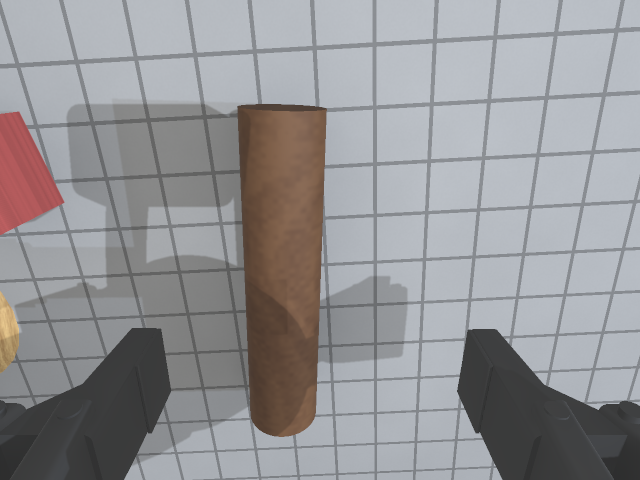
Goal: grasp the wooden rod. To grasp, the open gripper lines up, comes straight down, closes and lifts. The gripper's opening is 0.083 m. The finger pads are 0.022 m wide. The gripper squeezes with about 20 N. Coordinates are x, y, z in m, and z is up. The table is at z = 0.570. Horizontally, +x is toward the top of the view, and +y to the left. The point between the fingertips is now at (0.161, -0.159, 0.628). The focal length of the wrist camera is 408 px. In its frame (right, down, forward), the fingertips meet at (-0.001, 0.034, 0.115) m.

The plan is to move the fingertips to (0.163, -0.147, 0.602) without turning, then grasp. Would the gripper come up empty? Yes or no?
Yes

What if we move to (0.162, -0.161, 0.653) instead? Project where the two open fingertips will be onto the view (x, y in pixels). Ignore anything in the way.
(133, 431) and (506, 431)
